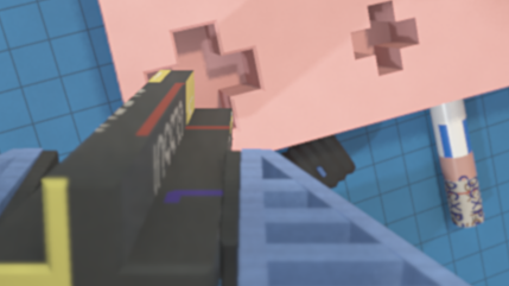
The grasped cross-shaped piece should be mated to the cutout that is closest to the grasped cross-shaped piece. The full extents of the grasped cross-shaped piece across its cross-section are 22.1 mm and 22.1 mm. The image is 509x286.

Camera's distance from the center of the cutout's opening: 13.7 cm
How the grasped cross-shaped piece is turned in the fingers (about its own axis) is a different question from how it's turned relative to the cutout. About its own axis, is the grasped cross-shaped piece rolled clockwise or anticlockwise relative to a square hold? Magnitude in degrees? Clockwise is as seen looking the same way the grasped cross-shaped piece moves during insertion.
0.0°
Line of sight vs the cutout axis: 12.2°
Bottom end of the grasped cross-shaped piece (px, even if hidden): (178, 123)
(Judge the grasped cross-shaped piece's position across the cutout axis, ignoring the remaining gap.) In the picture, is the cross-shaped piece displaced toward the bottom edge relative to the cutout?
Yes
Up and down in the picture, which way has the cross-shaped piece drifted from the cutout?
Down
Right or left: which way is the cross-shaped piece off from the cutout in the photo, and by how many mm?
Left, 8.2 mm
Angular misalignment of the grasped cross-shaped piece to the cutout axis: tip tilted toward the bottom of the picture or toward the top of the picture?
Up
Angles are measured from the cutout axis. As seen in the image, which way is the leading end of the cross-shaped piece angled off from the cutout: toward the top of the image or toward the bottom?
top
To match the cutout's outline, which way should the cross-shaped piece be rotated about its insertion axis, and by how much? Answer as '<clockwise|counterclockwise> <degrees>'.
counterclockwise 11.7
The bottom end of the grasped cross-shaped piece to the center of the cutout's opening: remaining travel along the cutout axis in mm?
Hard to tell when looking along the axis: roughly 3 to 18 mm. A look from the side would settle it.
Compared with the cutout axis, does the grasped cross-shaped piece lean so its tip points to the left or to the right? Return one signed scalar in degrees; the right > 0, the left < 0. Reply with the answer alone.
14.1
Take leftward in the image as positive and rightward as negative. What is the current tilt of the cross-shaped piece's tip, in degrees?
-14.1°
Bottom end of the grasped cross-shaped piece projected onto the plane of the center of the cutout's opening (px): (170, 112)
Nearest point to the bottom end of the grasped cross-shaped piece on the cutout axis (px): (217, 89)
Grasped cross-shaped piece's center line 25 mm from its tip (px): (161, 156)
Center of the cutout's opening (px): (205, 81)
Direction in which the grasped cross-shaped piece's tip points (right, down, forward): [0.00, -0.16, 0.99]
